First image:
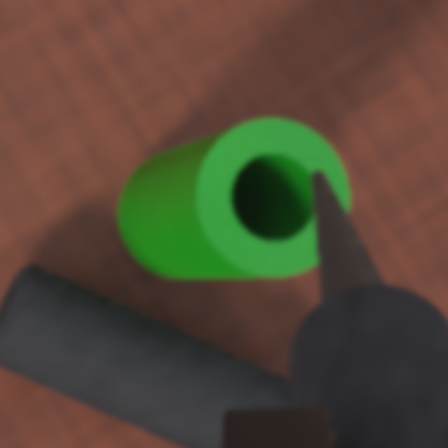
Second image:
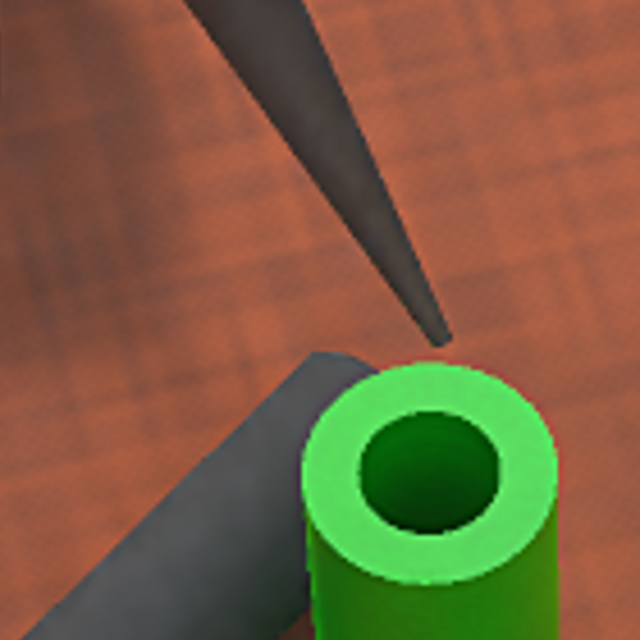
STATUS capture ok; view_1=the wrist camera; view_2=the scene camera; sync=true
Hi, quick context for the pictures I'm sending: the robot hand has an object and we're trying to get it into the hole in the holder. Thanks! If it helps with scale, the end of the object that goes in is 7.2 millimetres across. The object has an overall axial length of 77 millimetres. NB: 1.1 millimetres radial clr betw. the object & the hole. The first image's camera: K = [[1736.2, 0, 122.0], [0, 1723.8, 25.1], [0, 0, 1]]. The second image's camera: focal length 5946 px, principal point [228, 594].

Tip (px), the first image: [318, 176]
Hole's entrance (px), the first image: [273, 197]
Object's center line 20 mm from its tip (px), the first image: [346, 269]
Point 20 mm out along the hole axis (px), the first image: [333, 186]
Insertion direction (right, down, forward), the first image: [-0.20, 0.15, 0.97]
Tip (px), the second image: [441, 339]
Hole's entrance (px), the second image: [429, 472]
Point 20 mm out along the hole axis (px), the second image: [421, 309]
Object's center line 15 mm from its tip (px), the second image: [342, 167]
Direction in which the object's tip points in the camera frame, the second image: [0.43, 0.68, 0.60]
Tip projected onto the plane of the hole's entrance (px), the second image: [447, 472]
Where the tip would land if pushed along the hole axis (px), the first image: [270, 186]
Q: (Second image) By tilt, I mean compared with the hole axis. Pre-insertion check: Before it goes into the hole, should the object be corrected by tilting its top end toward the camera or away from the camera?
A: Its top end should be tilted 19° toward the camera.
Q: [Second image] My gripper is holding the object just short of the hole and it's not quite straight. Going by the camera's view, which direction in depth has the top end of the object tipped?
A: Away from the camera
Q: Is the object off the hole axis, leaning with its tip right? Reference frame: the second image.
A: Yes
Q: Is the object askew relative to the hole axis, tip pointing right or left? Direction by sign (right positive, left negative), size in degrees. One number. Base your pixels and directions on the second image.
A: +22
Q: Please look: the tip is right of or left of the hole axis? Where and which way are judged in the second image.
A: Right
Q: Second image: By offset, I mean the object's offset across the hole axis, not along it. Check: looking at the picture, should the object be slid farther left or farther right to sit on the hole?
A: Farther left
